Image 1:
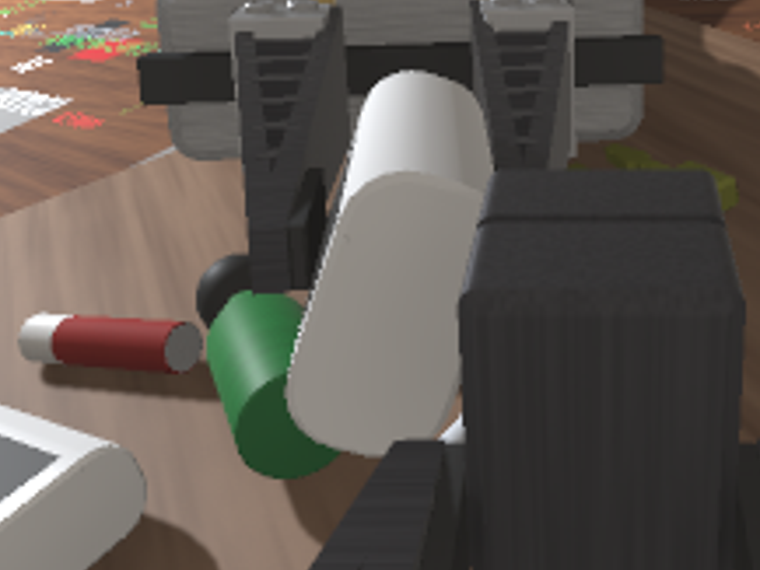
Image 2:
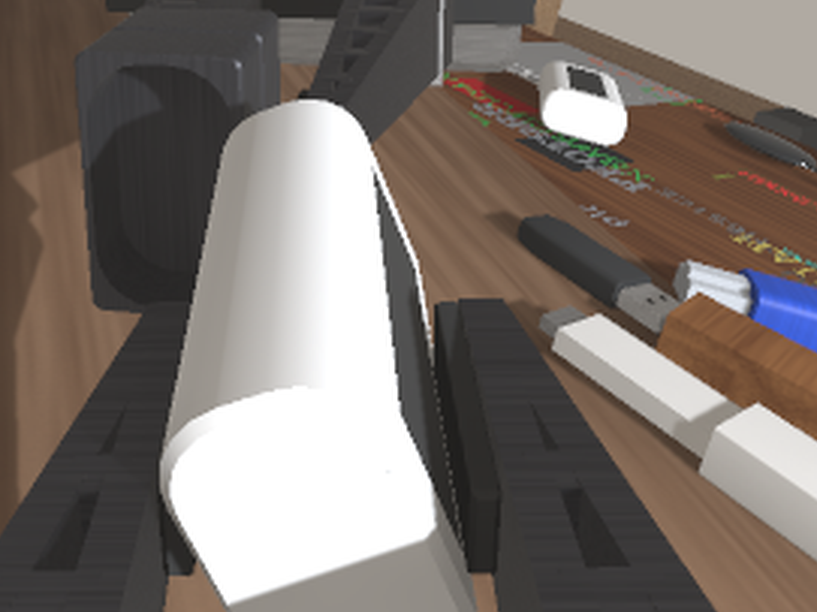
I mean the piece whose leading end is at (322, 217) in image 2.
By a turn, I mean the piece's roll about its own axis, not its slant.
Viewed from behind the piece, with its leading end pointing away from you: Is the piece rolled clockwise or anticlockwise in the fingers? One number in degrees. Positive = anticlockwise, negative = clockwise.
20
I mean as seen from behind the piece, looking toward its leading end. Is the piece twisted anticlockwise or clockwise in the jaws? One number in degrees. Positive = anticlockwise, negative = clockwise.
20
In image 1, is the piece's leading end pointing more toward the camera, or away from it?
Toward
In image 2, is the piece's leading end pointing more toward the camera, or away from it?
Away
